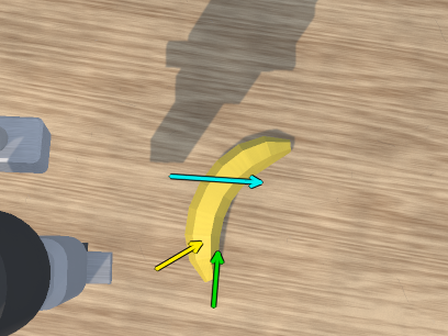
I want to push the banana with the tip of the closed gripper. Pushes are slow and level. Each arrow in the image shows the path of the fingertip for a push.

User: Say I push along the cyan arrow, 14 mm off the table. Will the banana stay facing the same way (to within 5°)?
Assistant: No.
